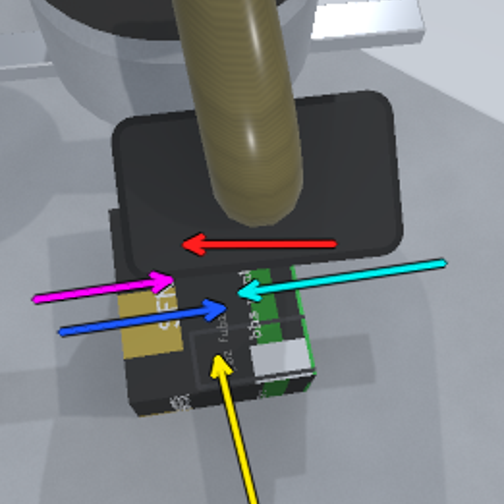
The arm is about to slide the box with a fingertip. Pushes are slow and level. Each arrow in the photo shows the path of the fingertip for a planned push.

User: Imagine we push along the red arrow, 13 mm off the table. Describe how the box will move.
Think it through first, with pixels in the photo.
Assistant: The push goes from (333, 243) to (186, 244).
In the photo, it goes mostly left.
The center of mass is at (208, 301).
The push's line passes above the center of mass.
Pushing left, above the center of mass, turns it counterclockwise.
Answer: It slides, and turns counterclockwise by about 35° (seen from above).
